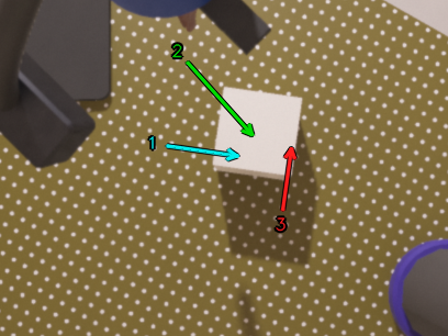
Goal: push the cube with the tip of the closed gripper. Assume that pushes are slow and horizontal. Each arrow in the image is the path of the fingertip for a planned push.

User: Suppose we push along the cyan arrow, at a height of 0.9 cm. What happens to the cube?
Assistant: It slides, and turns counterclockwise by about 20° (seen from above).
